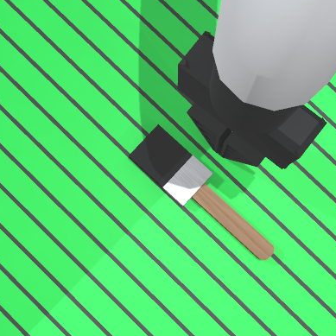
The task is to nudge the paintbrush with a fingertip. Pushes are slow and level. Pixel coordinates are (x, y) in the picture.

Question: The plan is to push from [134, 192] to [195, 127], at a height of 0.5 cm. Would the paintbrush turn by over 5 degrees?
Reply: Yes.
